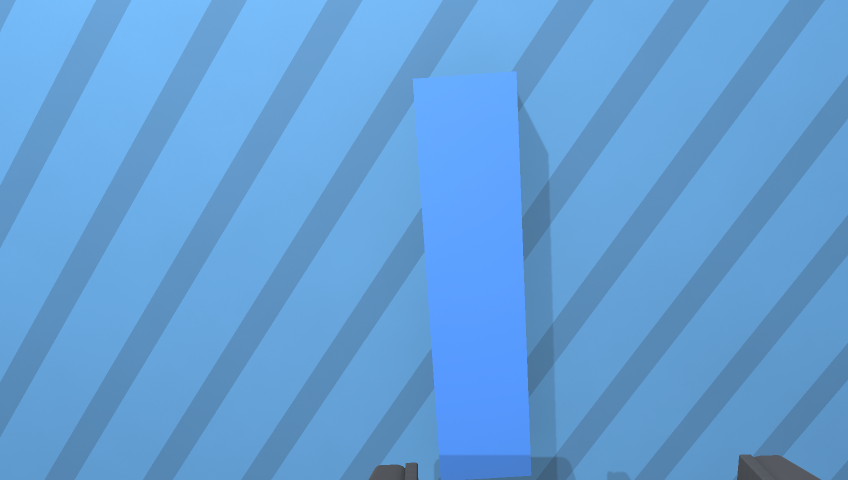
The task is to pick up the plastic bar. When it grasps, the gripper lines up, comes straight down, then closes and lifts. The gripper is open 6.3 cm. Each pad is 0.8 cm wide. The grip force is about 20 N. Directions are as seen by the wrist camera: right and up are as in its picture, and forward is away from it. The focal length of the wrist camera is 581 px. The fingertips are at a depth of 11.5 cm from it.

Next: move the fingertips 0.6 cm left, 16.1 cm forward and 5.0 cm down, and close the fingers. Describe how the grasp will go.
It's held firmly, and lifts cleanly.
